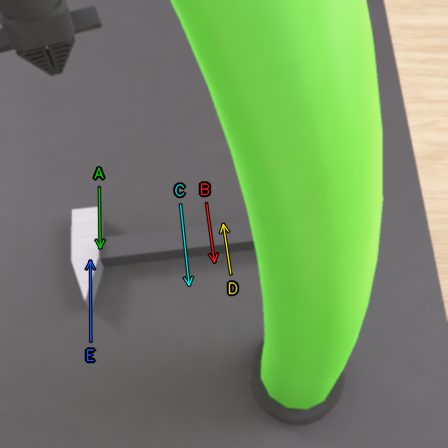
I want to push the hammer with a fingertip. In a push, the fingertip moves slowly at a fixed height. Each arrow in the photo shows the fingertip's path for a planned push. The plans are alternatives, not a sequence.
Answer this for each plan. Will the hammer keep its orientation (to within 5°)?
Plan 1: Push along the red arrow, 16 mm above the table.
No
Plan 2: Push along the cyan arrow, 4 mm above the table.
No
